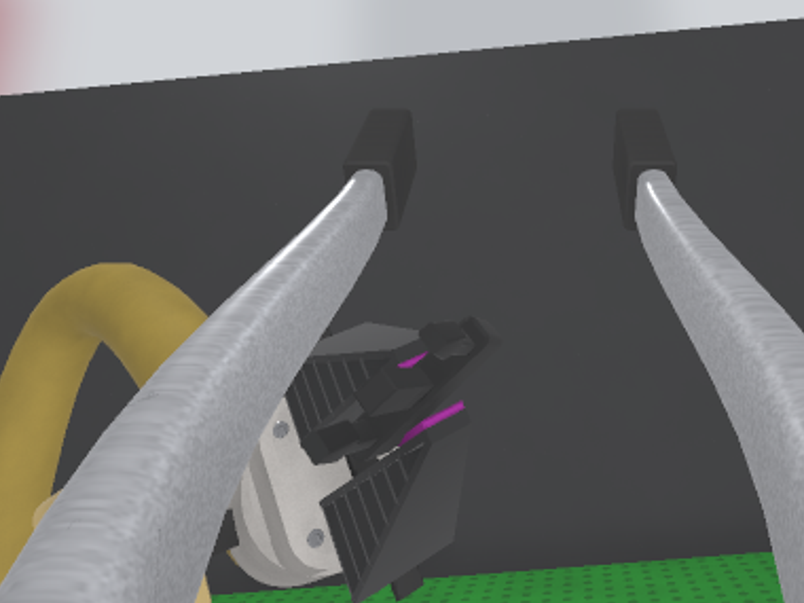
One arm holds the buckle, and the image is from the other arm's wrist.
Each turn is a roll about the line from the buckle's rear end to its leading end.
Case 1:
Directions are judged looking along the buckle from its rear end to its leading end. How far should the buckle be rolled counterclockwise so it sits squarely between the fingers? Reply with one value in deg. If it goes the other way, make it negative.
14
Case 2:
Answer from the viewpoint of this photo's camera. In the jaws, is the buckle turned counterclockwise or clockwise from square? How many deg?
Counterclockwise, 14°
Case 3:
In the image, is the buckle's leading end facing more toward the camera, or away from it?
Toward
